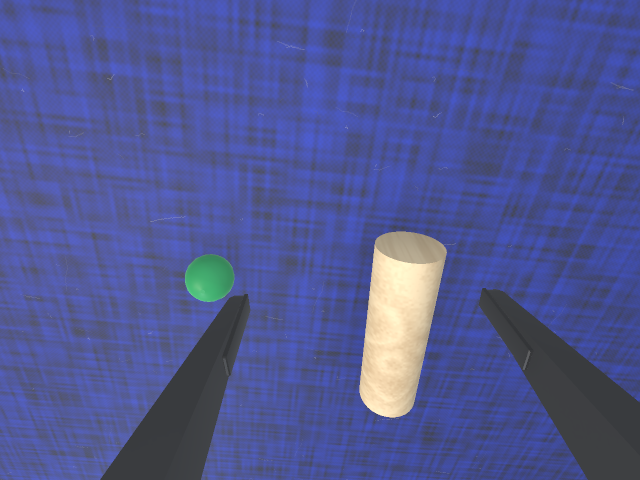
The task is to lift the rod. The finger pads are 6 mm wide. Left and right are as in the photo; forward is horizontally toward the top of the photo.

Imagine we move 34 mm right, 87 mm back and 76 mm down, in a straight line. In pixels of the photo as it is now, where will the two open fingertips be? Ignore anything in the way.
[344, 342] and [451, 340]

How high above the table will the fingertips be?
42 mm

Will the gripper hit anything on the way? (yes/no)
no
